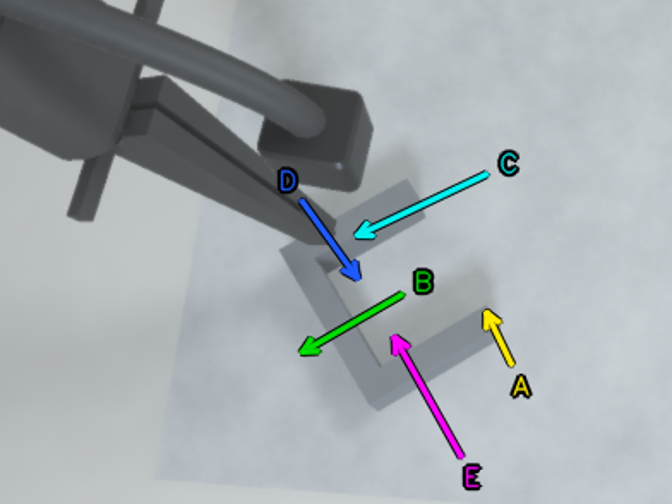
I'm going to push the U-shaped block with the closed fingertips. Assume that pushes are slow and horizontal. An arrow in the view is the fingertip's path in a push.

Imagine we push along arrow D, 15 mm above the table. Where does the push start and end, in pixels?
From (302, 201) to (356, 277)

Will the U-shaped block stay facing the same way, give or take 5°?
Yes
